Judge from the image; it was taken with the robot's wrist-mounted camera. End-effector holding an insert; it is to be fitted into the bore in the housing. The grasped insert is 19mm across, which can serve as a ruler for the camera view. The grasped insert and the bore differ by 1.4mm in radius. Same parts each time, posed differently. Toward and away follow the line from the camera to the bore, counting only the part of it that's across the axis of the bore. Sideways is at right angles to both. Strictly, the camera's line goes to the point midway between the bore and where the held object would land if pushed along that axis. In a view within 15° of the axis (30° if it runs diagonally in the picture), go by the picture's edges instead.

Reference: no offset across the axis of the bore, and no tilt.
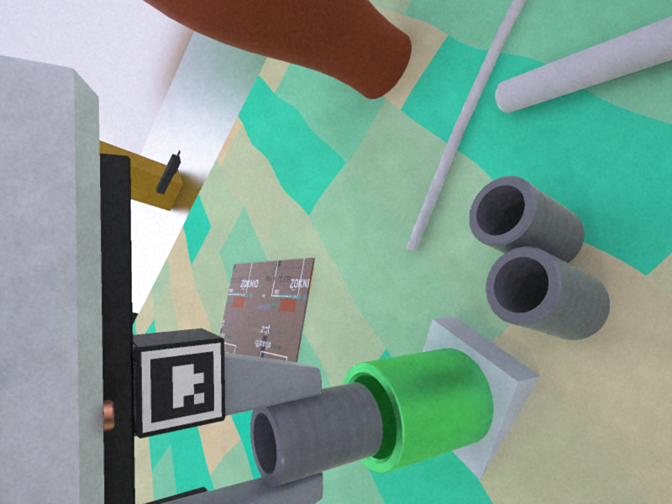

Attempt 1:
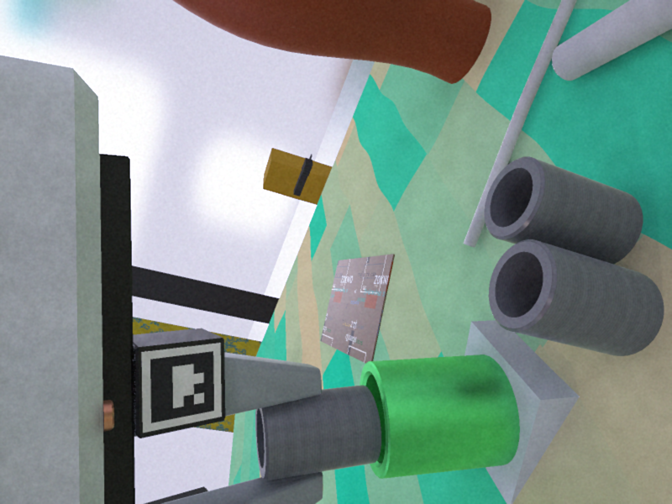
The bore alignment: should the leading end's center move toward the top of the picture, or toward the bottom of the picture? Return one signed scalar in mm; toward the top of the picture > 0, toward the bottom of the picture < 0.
1
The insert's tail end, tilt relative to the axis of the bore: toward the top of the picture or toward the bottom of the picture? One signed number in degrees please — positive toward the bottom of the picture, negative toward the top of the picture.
2.4
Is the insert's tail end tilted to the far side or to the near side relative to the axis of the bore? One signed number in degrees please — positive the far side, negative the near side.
-6.2
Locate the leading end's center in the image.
(366, 423)
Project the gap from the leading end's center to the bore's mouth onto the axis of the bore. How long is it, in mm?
1 mm

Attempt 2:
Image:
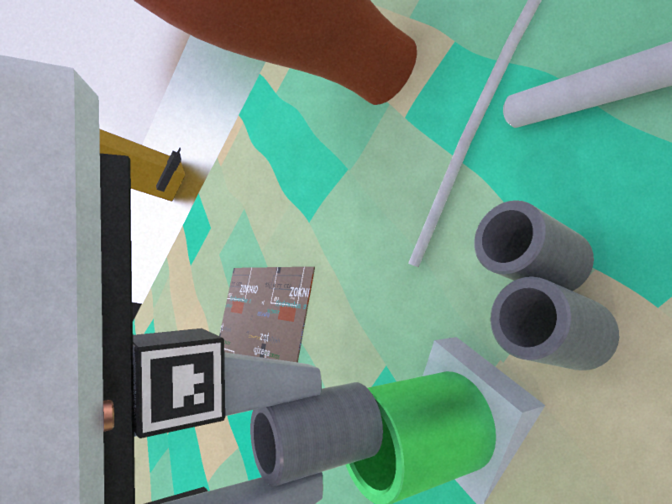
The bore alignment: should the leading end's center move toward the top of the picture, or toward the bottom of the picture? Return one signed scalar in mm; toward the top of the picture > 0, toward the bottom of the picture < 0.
-7
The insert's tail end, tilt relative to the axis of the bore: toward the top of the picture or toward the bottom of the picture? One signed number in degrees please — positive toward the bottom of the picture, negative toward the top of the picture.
-0.2
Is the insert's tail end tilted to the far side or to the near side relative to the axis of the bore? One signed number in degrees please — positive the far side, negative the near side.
0.6
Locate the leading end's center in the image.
(360, 418)
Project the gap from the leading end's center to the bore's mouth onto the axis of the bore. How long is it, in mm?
0 mm

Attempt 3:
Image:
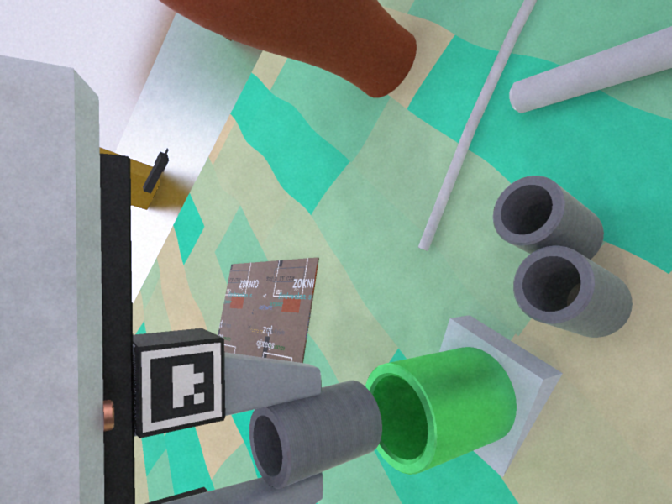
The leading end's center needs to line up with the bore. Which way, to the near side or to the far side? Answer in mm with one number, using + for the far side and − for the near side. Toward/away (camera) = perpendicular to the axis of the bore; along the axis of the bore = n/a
-5
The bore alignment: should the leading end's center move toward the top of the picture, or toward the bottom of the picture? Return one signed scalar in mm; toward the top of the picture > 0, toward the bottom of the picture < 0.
-3
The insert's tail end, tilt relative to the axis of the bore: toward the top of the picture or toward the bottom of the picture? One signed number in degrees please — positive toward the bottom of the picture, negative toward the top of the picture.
1.7
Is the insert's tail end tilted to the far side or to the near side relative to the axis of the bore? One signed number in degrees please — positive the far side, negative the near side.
-2.4
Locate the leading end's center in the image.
(357, 416)
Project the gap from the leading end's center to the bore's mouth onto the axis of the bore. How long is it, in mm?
8 mm

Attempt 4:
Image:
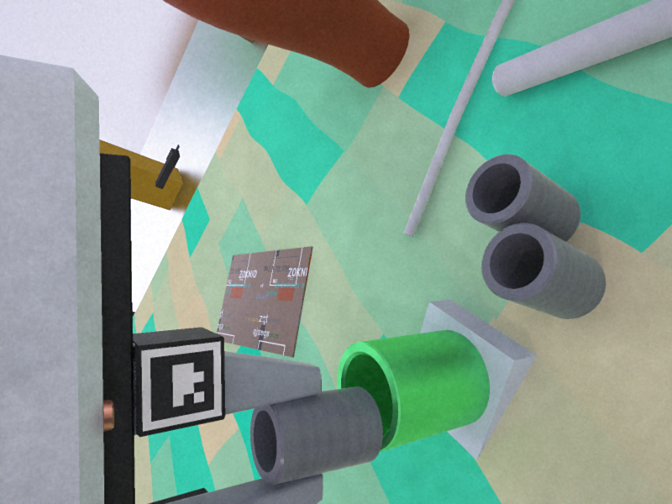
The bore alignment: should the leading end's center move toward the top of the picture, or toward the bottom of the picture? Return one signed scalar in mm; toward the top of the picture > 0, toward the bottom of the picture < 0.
7
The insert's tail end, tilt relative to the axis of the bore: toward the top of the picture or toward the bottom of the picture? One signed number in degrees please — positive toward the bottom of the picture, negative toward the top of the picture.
-3.6
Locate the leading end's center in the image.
(360, 423)
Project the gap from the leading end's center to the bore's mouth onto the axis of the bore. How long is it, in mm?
2 mm

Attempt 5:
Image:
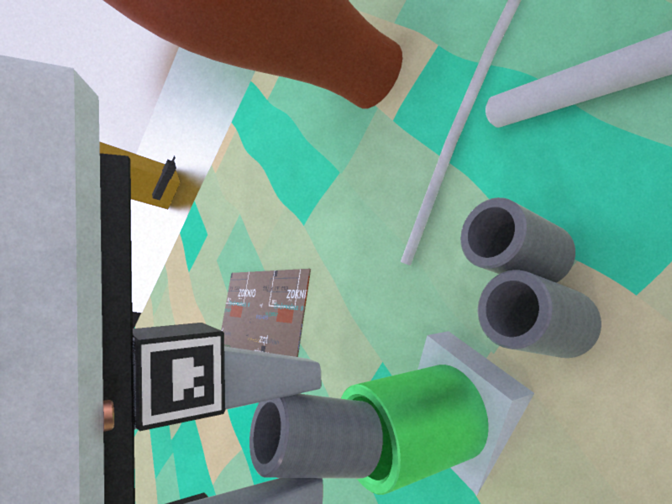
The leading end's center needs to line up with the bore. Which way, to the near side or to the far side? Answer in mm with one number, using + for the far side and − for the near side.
2
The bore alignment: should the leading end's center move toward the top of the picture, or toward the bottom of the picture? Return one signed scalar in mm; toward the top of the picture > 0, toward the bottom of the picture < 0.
0
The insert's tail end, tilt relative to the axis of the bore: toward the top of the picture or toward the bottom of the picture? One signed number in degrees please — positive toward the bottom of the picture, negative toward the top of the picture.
-15.4
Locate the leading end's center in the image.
(359, 438)
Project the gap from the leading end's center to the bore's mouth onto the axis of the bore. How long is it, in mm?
3 mm

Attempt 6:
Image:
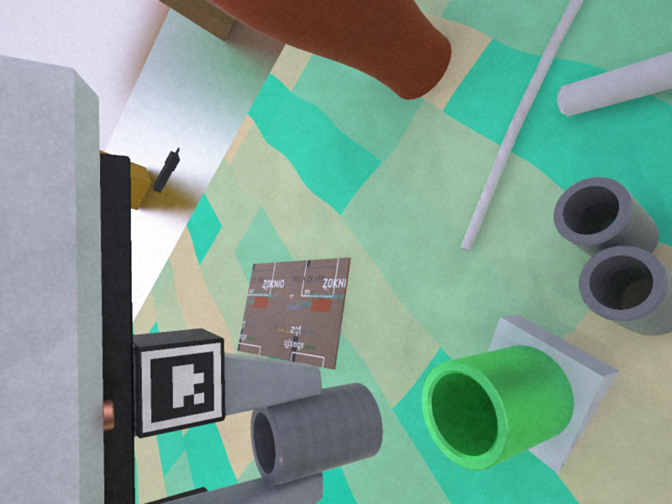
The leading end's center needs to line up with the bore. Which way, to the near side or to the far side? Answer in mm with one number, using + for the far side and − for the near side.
-12
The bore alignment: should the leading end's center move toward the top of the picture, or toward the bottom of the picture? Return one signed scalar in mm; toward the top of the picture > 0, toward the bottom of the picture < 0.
-6
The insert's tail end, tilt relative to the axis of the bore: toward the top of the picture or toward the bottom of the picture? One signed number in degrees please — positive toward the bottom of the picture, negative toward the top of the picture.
-2.6
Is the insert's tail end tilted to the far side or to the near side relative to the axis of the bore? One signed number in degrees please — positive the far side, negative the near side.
4.9
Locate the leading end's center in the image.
(361, 419)
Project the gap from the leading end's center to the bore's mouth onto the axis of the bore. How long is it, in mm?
23 mm

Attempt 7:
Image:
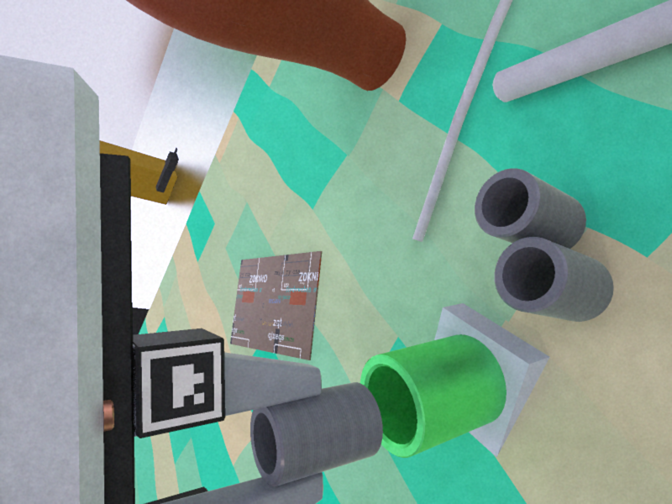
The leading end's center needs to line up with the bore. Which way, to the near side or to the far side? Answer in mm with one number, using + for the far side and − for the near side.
2
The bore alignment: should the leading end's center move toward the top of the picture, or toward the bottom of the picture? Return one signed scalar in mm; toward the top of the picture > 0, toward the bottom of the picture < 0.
1
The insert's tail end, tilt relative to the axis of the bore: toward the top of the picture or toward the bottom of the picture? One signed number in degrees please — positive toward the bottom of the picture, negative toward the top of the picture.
-3.7
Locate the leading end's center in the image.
(360, 418)
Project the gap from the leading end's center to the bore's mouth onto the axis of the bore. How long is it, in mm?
11 mm
